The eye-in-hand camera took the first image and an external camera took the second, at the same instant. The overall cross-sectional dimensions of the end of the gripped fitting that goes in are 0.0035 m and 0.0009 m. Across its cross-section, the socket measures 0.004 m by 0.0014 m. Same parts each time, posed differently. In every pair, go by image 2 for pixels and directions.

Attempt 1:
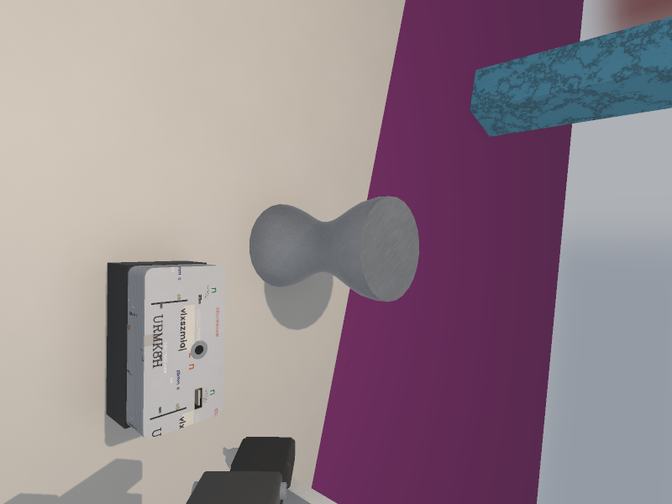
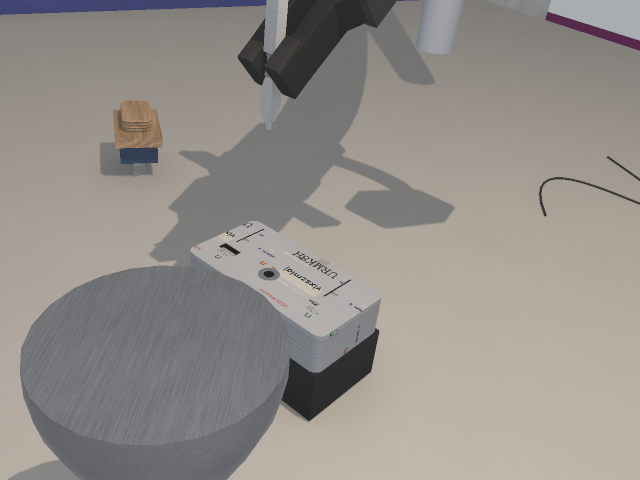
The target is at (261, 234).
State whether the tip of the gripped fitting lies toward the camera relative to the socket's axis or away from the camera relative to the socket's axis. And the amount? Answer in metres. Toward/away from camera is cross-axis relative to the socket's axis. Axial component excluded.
0.0000 m

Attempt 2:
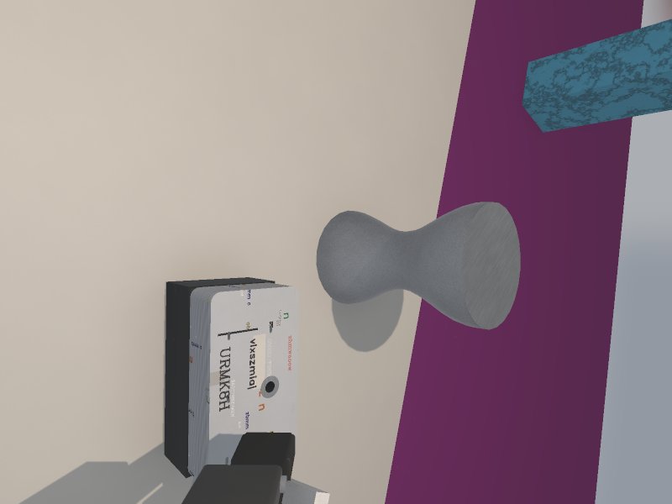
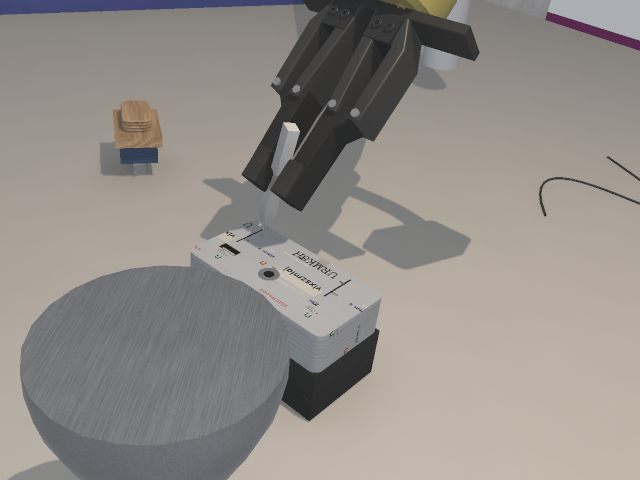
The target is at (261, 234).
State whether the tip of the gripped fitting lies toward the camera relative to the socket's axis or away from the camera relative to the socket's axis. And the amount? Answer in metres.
Away, 0.0007 m

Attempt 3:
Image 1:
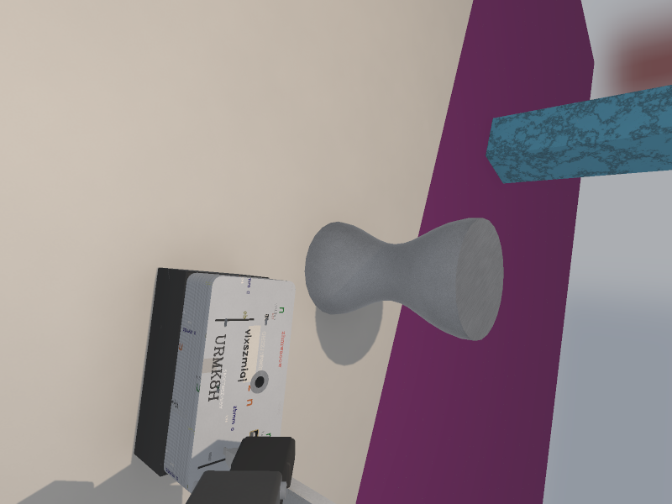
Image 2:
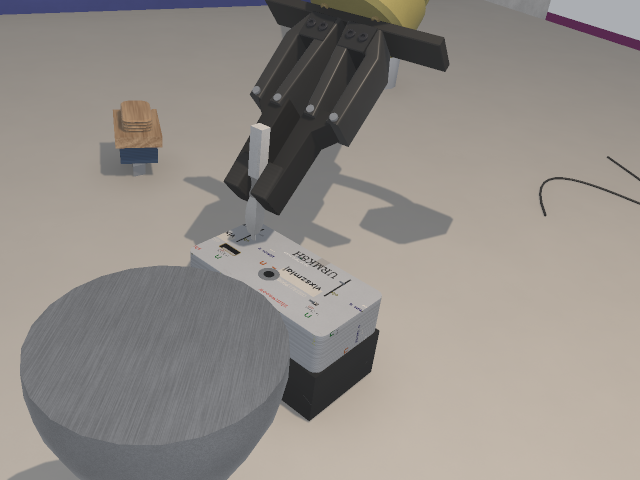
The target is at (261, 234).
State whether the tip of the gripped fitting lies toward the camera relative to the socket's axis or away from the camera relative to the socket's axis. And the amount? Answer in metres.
Toward, 0.0058 m

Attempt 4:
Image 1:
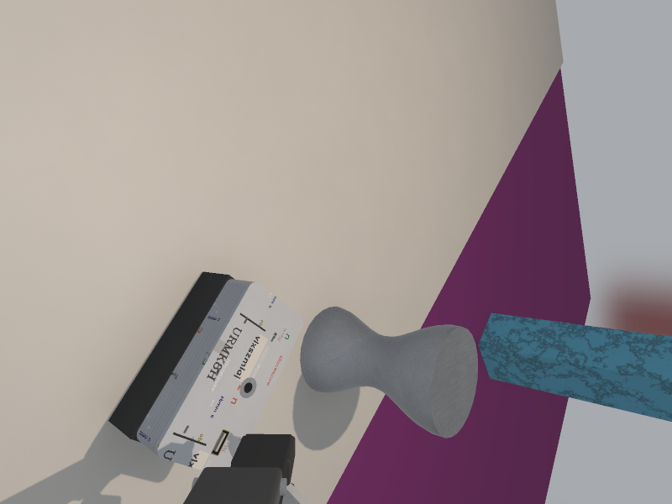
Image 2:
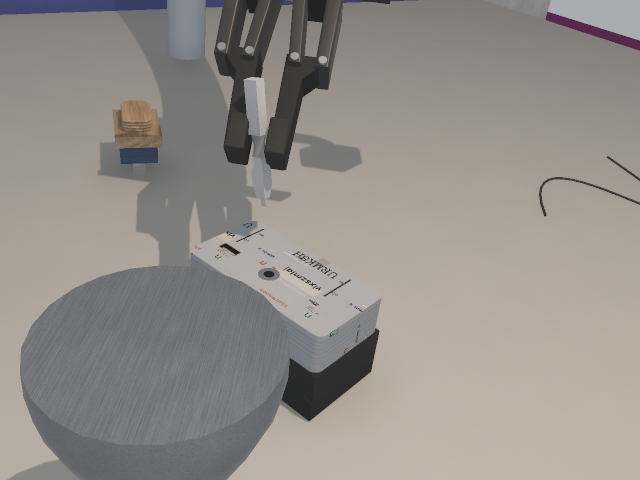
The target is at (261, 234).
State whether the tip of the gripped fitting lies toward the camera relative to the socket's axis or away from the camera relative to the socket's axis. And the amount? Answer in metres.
Toward, 0.0090 m
